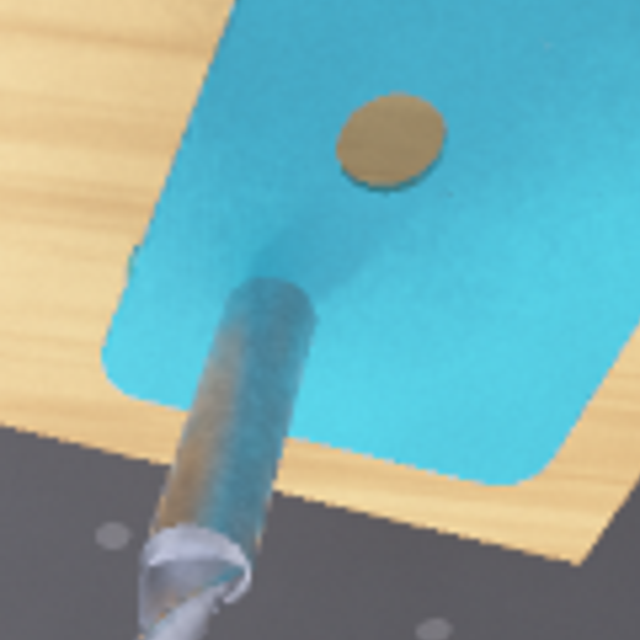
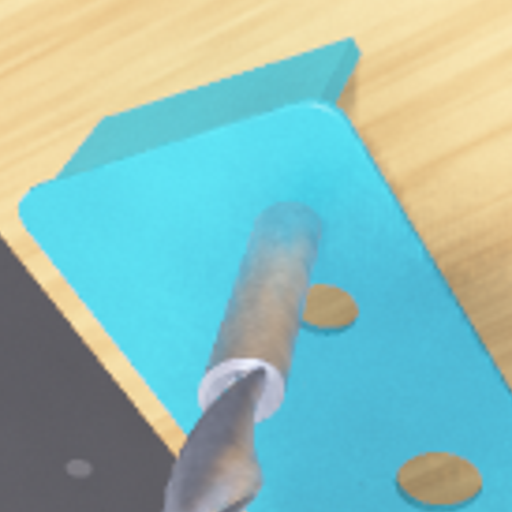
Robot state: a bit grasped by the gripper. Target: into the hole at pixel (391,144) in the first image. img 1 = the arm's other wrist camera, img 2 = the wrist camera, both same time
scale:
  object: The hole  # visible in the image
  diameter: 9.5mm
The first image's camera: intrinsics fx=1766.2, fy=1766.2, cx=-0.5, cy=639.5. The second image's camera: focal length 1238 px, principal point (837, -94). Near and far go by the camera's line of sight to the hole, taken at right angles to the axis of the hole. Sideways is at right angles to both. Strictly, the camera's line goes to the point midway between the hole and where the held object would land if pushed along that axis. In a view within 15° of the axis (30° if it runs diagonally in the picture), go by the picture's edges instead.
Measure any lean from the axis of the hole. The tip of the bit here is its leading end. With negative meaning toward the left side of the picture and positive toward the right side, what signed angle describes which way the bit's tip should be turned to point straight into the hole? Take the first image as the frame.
-14°
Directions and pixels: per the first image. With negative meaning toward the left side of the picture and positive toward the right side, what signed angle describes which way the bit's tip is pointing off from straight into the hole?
+14°
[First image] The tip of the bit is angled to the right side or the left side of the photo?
It is angled to the right side.
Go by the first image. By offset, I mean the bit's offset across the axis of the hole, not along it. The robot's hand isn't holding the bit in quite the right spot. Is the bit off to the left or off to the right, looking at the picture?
It's off to the left.
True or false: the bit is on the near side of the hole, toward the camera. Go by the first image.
False
